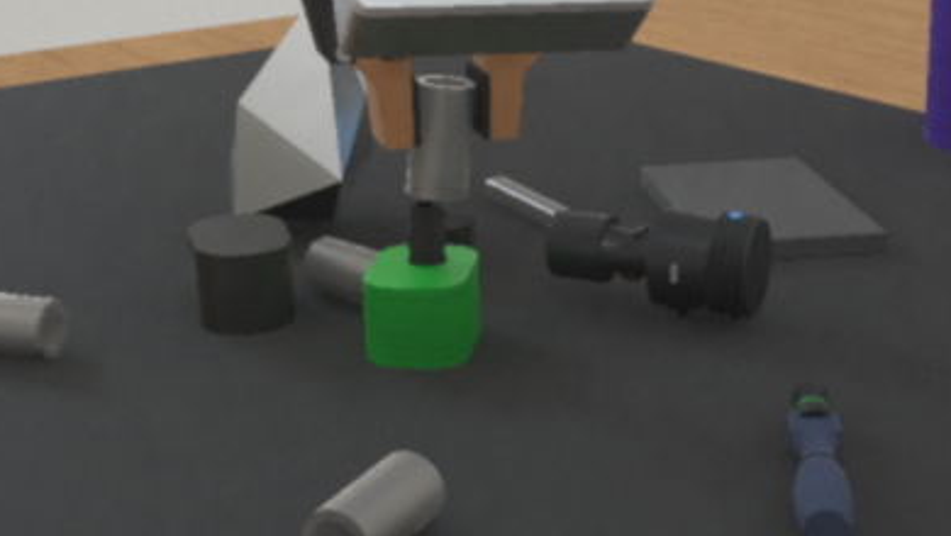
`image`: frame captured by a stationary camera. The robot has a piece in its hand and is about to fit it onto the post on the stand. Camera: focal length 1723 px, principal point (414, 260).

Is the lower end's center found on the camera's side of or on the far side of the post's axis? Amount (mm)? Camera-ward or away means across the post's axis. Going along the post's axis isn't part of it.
Can't tell exactly from this view: somewhere between 6 mm to the camera's side and 5 mm to the far side. I'd look again from closer, or from another side.
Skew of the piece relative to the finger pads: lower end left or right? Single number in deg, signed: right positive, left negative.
-7
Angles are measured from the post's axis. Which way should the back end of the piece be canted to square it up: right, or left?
It should be canted left.
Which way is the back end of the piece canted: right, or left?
It's canted right.
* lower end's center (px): (436, 194)
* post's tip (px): (425, 204)
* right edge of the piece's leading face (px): (466, 196)
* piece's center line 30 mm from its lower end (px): (444, 96)
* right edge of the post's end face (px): (441, 203)
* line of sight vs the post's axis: 73°
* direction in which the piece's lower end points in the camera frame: [-0.08, 0.95, 0.29]
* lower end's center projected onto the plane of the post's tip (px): (436, 203)
